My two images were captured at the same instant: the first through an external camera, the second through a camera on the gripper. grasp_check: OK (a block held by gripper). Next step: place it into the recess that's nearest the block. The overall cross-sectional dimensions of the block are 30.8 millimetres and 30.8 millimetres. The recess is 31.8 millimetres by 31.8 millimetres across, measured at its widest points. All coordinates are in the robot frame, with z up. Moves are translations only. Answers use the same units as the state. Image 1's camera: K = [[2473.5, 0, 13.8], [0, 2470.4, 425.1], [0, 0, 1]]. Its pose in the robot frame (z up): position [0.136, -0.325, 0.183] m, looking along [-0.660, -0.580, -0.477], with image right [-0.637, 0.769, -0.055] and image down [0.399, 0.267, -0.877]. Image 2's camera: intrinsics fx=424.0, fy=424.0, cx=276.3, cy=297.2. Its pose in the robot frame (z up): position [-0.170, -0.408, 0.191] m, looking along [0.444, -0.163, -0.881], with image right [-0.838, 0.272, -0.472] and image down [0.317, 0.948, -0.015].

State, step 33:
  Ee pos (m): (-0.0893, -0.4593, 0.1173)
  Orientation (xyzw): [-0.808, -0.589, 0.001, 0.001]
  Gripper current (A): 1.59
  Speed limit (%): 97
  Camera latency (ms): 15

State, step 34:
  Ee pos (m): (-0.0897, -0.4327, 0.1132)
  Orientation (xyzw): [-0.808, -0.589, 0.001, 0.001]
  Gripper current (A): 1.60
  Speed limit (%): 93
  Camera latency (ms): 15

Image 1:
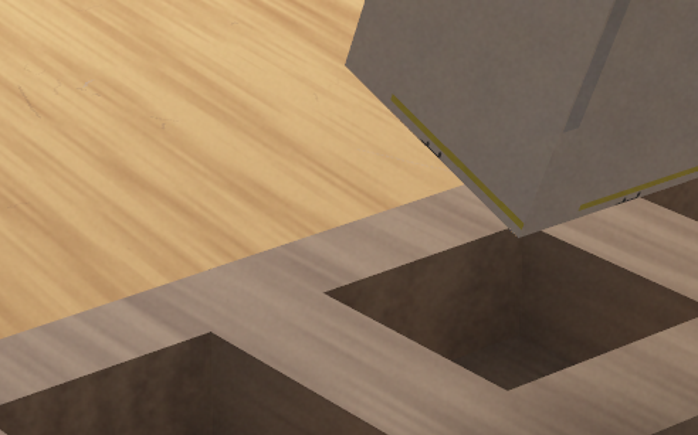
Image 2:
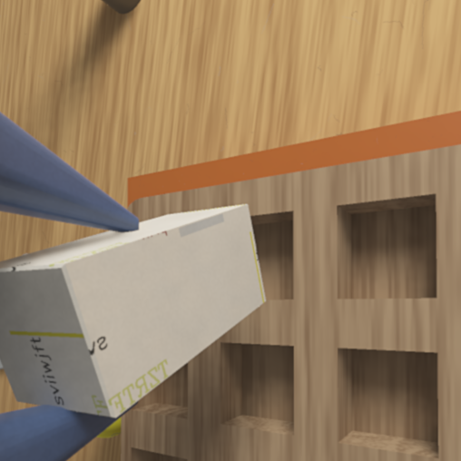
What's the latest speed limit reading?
93%
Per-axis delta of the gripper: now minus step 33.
(-0.0004, 0.0266, -0.0041)
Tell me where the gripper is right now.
(-0.0897, -0.4327, 0.1132)
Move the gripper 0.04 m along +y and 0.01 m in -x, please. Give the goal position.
(-0.0997, -0.3927, 0.1132)
